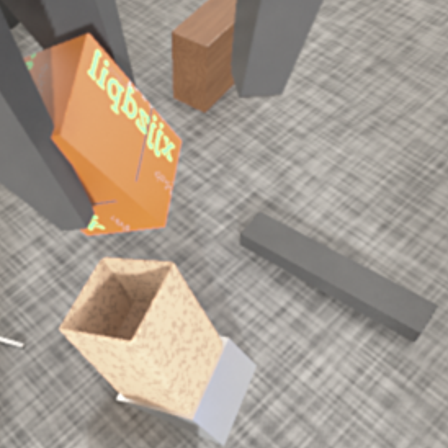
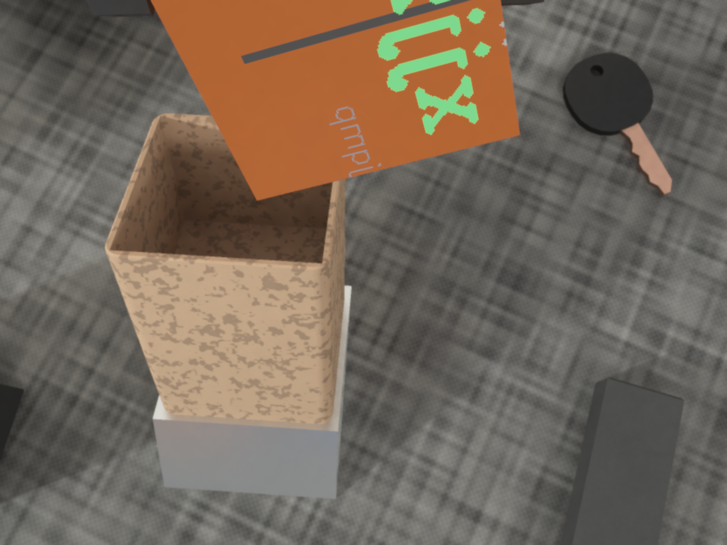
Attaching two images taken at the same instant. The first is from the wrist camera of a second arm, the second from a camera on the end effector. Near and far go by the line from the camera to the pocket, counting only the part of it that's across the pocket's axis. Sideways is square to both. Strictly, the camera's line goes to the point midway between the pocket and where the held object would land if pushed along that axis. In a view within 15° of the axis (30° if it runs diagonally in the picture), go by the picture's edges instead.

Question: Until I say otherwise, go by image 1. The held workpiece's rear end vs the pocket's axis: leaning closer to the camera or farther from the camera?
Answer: Closer

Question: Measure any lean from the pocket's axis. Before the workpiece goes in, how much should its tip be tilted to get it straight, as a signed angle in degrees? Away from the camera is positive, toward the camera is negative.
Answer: -11°

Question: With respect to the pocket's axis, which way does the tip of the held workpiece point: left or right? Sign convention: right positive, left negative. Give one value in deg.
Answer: 13

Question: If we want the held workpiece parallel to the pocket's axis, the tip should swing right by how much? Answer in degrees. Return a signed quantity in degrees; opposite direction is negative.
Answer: -13

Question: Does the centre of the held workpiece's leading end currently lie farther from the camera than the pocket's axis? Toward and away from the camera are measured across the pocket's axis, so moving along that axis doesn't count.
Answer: Yes

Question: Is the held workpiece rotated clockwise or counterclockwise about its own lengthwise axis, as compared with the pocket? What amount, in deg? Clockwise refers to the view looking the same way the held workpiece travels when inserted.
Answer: 7° counterclockwise

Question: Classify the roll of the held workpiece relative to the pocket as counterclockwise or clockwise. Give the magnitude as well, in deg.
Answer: 7° counterclockwise
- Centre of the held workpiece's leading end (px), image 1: (134, 189)
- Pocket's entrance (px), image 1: (115, 296)
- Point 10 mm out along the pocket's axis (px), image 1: (104, 282)
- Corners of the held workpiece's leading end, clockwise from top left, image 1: (107, 157), (182, 141), (165, 227), (88, 235)
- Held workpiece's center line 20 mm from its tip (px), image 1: (103, 162)
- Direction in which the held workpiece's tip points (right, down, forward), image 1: [0.54, 0.35, 0.77]
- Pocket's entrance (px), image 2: (234, 183)
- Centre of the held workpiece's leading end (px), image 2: (375, 91)
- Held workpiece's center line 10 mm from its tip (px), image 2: (358, 34)
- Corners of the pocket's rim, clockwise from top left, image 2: (160, 115), (340, 126), (322, 263), (109, 250)
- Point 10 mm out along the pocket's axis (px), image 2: (228, 144)
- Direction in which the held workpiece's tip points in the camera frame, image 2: [0.27, 0.63, 0.73]
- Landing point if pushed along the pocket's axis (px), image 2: (369, 244)
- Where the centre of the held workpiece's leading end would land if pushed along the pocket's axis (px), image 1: (170, 248)

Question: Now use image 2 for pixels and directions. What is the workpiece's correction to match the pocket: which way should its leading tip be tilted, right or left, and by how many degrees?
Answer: Left, 17 degrees

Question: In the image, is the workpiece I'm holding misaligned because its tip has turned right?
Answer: Yes

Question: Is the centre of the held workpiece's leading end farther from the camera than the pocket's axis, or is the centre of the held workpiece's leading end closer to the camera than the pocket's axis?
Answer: Closer

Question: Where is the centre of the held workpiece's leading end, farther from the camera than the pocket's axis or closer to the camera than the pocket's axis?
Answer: Closer
